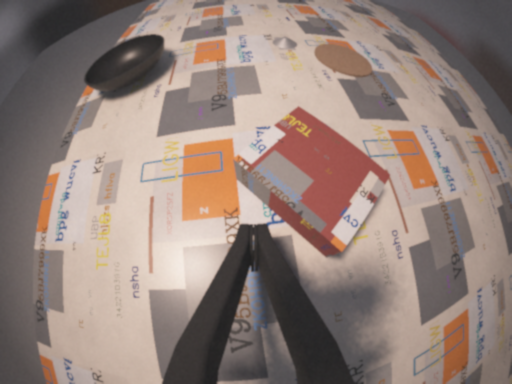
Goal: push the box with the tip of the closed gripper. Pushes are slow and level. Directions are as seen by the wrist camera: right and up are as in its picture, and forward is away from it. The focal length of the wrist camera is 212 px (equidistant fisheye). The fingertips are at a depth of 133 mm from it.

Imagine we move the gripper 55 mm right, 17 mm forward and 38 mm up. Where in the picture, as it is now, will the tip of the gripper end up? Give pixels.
(328, 179)

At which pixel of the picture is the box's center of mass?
(314, 176)

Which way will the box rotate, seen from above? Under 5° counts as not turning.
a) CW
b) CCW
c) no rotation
b
